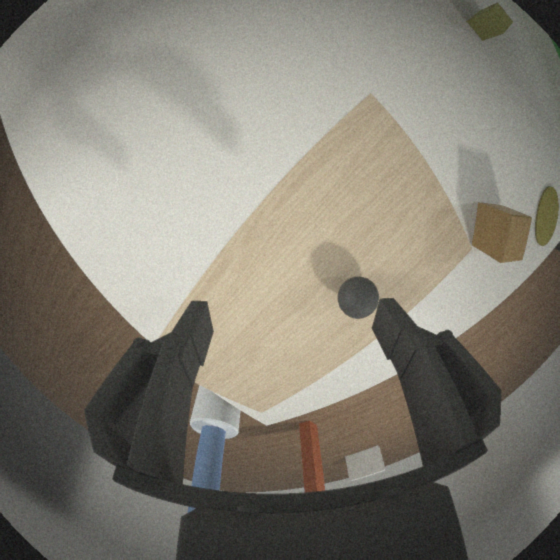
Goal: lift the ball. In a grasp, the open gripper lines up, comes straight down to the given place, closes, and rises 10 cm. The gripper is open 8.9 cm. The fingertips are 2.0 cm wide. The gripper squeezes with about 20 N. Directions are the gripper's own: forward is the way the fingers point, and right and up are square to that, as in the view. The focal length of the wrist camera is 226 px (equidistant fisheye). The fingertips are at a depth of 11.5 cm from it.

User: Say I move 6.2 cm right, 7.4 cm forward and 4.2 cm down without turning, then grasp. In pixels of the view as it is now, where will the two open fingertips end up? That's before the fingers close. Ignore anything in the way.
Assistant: (306, 303) and (394, 300)

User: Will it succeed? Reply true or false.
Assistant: true
